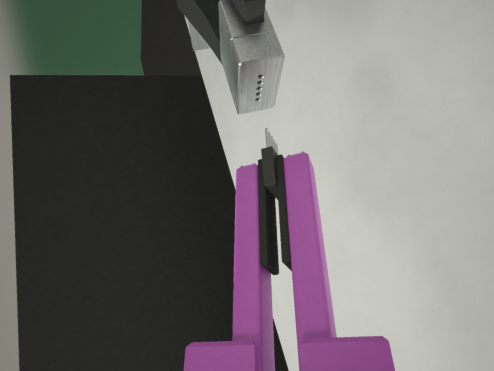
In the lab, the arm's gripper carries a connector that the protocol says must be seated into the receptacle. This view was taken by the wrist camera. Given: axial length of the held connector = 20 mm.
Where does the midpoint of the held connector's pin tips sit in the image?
(271, 136)
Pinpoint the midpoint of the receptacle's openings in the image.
(259, 88)
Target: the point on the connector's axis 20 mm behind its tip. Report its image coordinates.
(277, 192)
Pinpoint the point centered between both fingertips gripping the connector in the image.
(274, 165)
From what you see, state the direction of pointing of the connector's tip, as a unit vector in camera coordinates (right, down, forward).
[-0.05, -0.91, 0.42]
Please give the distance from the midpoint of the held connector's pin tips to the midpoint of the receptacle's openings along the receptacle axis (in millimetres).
9 mm
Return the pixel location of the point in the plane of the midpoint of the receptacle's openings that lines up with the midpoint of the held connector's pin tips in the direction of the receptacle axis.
(264, 115)
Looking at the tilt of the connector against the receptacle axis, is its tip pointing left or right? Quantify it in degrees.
right, 11 degrees
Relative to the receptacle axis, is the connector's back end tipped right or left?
left
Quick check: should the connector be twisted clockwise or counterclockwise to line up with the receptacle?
clockwise
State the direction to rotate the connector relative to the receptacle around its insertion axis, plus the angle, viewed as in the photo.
clockwise, 25°
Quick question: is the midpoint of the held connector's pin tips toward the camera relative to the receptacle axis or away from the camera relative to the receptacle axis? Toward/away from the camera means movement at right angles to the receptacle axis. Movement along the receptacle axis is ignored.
away
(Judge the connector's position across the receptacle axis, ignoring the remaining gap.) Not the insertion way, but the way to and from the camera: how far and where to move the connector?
15 mm closer to the camera
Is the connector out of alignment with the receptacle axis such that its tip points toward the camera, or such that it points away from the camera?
away
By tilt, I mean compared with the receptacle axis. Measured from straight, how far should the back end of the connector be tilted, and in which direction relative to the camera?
6°, away from the camera
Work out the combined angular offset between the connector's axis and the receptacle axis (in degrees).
13 degrees
